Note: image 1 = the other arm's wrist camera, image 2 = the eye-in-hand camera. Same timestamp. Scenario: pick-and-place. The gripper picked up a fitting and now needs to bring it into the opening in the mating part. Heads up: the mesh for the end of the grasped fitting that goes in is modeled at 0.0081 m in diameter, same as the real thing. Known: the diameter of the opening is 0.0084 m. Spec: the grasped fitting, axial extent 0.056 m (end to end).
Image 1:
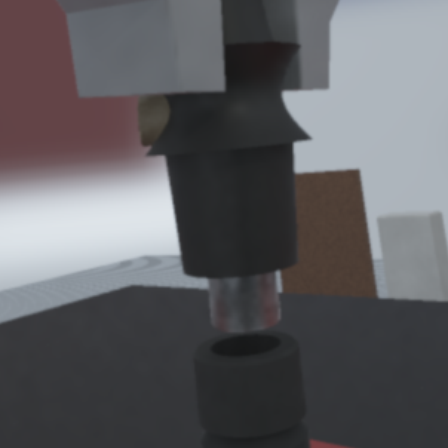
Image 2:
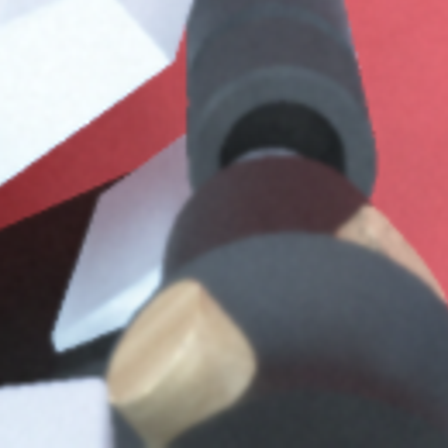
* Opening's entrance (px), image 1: (245, 344)
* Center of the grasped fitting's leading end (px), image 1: (246, 322)
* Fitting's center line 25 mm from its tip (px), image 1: (224, 104)
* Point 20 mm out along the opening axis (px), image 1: (228, 168)
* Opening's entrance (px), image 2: (282, 166)
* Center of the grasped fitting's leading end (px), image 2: (271, 210)
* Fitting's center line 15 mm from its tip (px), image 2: (287, 375)
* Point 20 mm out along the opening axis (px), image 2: (306, 381)
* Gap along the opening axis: 2.7 mm
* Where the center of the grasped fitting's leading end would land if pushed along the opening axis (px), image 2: (269, 185)
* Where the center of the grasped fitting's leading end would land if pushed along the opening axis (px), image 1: (249, 348)
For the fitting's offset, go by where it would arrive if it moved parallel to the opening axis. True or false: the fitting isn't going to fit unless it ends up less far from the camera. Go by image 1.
False
